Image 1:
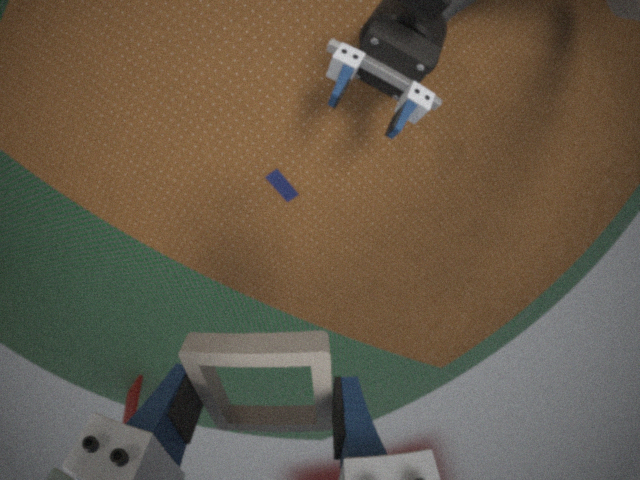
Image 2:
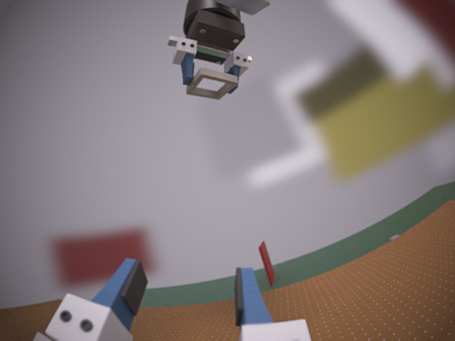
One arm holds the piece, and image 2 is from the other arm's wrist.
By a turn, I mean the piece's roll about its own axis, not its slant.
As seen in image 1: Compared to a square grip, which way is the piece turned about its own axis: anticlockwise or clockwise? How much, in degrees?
4 deg anticlockwise

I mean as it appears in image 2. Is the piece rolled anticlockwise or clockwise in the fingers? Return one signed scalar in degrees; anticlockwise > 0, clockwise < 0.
-4

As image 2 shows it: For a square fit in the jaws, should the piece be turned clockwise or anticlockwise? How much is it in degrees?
4 deg anticlockwise

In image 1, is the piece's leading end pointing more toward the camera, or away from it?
Away

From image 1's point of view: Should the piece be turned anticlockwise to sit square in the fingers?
No
